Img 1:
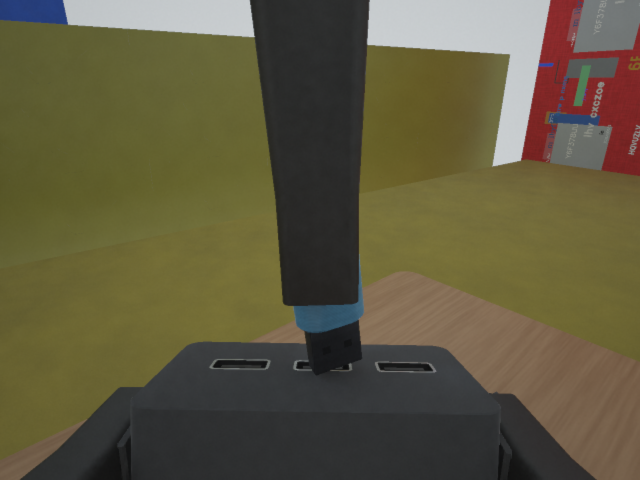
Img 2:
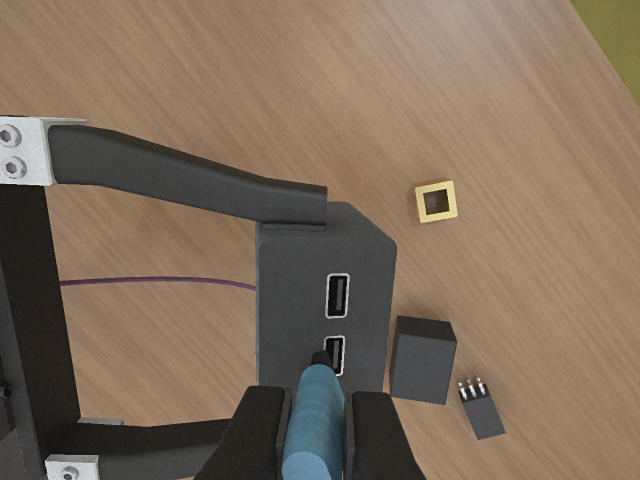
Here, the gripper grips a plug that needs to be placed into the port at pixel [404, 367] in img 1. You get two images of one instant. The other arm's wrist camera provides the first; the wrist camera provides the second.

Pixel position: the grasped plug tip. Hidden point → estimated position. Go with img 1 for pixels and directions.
(335, 362)

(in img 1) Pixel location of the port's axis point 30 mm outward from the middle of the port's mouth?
(408, 243)

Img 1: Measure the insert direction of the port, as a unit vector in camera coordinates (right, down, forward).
[-0.02, 1.00, 0.06]

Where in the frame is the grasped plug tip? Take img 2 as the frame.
(326, 369)

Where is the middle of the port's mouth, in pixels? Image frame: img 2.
(330, 411)

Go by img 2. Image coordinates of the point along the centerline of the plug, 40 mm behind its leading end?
(312, 466)

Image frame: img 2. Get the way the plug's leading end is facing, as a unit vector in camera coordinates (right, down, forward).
[0.08, -0.16, 0.98]

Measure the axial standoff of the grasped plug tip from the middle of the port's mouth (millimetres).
1.7 mm

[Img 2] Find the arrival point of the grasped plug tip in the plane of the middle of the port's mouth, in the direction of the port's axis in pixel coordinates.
(325, 365)

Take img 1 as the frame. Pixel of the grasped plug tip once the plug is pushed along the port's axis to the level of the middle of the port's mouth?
(335, 369)

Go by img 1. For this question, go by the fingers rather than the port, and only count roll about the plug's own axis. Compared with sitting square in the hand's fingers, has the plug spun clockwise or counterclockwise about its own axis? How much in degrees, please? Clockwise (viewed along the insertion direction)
Counterclockwise, 22°

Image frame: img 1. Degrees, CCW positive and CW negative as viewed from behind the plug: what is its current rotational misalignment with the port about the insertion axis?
21°

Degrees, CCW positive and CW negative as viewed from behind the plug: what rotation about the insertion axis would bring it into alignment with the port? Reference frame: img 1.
-21°

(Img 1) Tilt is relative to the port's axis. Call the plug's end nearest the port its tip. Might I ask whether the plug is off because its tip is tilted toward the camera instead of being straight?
No

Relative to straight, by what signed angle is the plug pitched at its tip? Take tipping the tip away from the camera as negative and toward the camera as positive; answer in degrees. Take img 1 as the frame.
-16°

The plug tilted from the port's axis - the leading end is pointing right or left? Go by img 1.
Right

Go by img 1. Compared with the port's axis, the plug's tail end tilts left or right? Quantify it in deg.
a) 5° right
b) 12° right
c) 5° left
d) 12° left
c

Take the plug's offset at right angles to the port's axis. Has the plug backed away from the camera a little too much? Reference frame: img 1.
No

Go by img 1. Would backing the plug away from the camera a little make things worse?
No
